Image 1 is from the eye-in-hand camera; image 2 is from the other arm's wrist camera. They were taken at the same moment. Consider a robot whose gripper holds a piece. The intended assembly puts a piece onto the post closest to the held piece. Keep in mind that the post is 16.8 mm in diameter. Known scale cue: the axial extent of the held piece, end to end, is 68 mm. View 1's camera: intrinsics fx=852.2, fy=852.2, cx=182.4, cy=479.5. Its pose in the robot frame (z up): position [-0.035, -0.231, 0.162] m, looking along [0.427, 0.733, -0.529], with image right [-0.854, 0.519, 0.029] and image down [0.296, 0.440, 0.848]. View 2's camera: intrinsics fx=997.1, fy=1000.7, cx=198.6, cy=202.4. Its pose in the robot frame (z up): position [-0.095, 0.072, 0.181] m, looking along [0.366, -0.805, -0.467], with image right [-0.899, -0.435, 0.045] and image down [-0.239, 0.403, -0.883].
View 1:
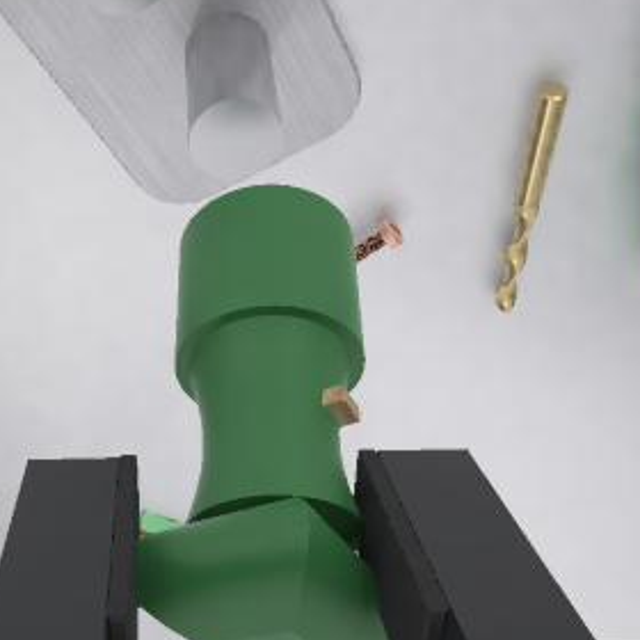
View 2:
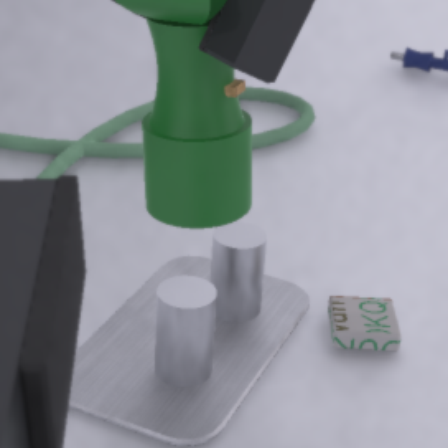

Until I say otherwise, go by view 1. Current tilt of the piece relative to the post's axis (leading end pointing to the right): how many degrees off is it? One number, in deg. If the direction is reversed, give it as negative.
4

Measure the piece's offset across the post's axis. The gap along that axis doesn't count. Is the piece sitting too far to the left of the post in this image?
No

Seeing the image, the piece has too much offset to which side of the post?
The right

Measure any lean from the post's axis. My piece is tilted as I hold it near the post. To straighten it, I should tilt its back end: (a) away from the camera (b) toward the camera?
b
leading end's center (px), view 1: (265, 251)
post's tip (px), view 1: (235, 141)
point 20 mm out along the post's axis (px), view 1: (243, 217)
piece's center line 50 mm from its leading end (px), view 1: (273, 529)
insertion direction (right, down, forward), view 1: [-0.03, -0.85, 0.53]
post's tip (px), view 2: (186, 291)
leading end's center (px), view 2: (198, 204)
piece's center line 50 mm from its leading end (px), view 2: (194, 18)
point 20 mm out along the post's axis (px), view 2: (189, 228)
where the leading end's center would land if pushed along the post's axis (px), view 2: (194, 296)
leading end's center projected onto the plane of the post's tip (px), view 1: (252, 138)

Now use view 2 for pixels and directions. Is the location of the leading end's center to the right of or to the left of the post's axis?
right
